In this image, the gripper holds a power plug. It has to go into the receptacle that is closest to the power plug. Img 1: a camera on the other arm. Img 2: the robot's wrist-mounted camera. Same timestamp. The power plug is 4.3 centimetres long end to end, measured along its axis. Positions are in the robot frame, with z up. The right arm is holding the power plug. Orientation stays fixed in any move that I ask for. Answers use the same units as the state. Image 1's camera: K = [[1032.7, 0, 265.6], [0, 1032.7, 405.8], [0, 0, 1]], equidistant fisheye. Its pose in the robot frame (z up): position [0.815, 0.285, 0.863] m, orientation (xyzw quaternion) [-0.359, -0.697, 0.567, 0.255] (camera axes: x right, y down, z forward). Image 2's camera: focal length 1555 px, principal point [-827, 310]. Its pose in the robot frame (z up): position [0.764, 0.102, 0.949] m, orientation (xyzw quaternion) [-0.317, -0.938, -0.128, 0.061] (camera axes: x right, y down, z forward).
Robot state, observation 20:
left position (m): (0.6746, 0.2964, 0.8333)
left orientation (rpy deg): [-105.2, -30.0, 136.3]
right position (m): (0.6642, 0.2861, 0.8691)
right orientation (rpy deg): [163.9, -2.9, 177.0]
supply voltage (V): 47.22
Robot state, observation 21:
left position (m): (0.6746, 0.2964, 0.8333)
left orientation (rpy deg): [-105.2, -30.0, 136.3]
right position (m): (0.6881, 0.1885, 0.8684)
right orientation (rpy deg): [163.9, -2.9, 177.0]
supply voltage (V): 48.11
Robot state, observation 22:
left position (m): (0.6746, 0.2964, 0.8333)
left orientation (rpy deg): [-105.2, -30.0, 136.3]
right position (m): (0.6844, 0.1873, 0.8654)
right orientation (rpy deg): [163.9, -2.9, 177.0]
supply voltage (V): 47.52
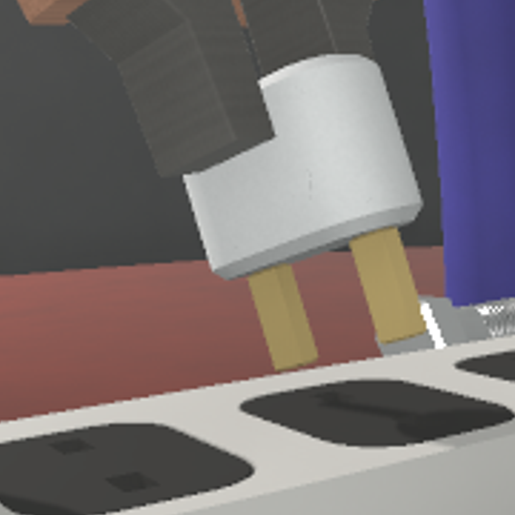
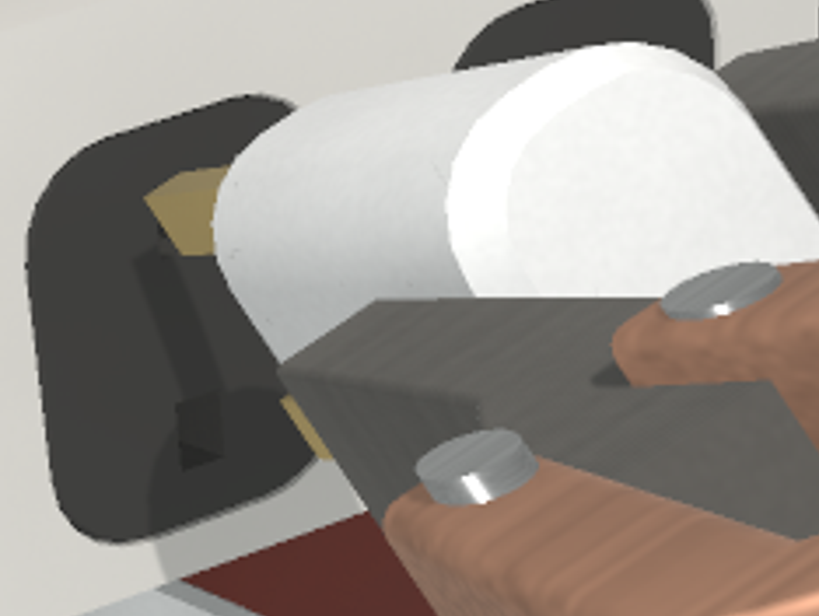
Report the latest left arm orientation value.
[-105.2, -30.0, 136.3]
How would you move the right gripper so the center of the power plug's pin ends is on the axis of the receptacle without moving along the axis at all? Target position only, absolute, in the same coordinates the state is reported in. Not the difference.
(0.6839, 0.1912, 0.8654)
